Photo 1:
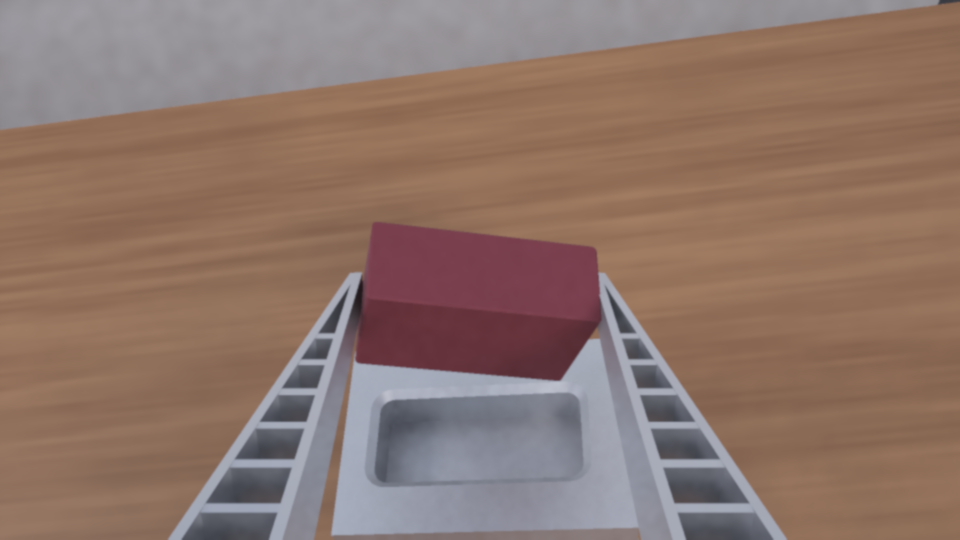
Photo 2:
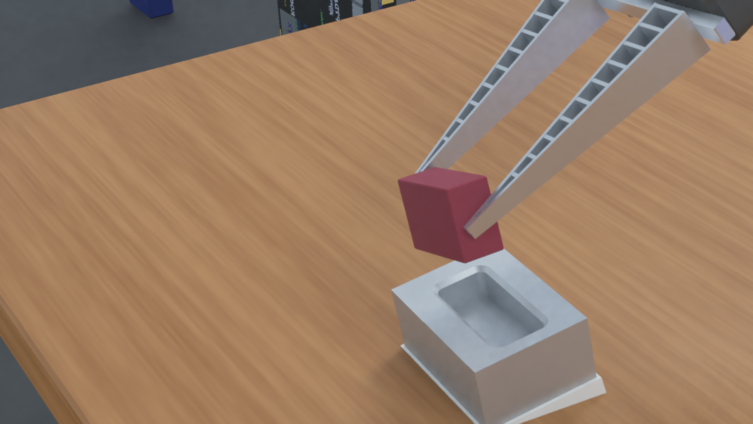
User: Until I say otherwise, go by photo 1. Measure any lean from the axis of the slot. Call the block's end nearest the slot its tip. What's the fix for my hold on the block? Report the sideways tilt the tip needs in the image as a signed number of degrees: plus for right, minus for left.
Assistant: 17°
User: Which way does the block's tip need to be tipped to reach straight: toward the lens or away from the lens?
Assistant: Toward the lens, by 10°.
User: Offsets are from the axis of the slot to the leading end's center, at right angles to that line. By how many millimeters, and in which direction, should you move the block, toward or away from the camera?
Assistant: 8 mm toward the camera
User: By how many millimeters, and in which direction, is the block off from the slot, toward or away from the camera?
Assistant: 8 mm away from the camera
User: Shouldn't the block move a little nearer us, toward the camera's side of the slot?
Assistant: Yes
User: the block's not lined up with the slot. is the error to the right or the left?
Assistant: to the right
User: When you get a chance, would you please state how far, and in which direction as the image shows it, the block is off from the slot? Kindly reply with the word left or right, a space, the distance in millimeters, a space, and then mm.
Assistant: right 2 mm
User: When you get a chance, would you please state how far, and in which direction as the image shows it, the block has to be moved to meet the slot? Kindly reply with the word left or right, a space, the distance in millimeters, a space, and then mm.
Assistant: left 2 mm
